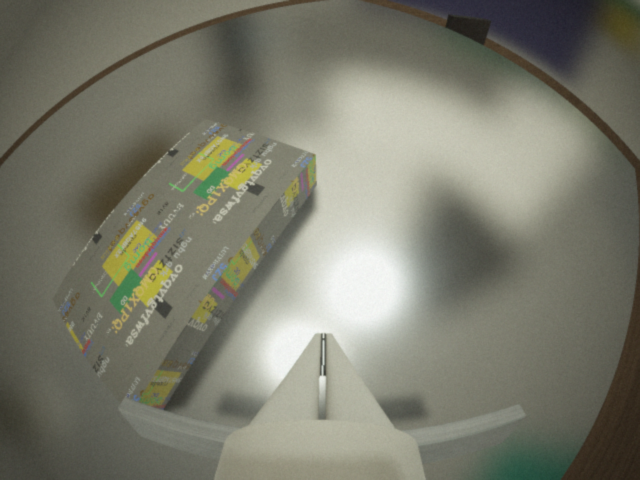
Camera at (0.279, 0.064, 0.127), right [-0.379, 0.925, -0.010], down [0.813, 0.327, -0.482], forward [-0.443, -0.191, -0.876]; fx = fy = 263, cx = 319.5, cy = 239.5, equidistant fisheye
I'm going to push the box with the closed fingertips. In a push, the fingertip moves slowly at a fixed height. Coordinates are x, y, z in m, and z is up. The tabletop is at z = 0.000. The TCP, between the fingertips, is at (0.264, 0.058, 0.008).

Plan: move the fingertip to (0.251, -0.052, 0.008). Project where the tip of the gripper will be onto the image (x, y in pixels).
(162, 234)

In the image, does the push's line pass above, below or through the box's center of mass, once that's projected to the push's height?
Through it

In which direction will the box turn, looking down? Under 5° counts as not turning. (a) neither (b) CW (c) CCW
a
